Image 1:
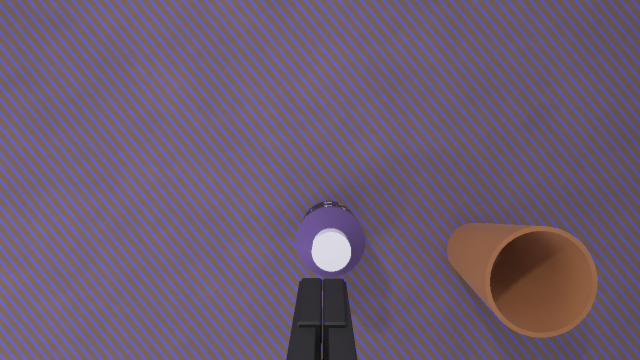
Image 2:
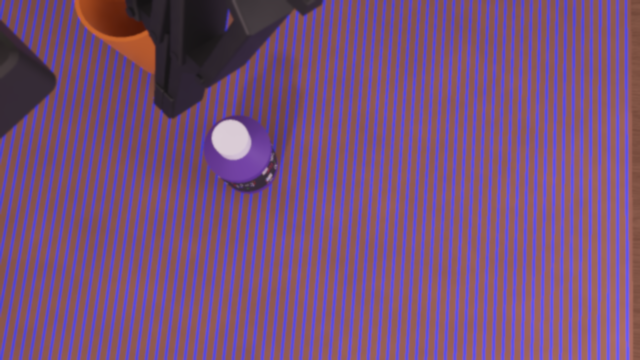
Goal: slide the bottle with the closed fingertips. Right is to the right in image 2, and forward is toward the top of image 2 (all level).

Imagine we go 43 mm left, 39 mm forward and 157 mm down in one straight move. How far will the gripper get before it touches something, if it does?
All the way
